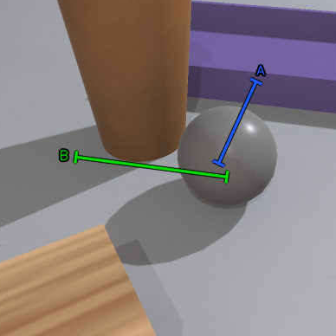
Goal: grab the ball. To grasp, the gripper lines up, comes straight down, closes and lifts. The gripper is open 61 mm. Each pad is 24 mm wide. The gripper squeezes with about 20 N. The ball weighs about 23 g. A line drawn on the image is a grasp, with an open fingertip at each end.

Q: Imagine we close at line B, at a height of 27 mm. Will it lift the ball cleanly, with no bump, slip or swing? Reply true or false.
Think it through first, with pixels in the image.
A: Open fingertips: [75, 157] and [226, 176]
Way in: a finger hits the ball at [235, 131].
Answer: false
